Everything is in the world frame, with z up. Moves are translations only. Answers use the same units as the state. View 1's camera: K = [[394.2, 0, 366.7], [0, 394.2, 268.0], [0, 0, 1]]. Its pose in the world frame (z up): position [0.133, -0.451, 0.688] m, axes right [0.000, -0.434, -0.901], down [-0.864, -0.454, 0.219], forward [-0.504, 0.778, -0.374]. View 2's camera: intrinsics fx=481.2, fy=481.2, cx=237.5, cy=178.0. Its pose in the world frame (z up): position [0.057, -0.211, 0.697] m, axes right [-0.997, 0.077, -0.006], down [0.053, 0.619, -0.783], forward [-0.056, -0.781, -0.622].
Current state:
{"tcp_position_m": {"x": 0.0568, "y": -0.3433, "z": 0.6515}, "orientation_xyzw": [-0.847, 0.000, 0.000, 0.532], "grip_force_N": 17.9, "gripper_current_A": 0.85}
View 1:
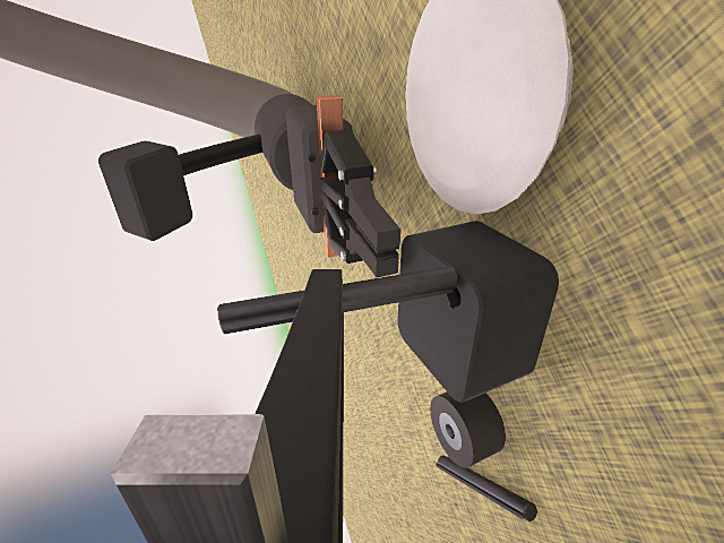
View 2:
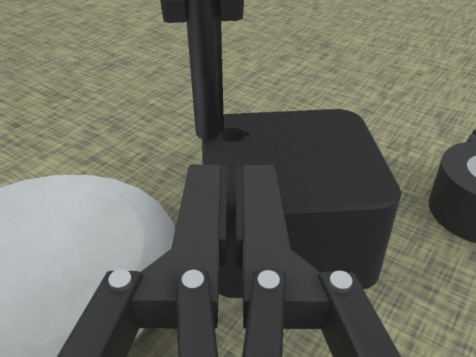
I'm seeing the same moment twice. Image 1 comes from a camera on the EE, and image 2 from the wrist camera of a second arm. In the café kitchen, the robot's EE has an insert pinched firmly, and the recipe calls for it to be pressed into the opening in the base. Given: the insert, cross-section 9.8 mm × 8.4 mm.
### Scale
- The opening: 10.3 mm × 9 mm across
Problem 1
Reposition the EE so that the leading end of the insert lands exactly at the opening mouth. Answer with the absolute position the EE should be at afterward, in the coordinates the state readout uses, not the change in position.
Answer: {"x": 0.0482, "y": -0.3433, "z": 0.6503}

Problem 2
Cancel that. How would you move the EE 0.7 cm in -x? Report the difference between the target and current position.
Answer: {"x": -0.0070, "y": 0.0000, "z": 0.0000}
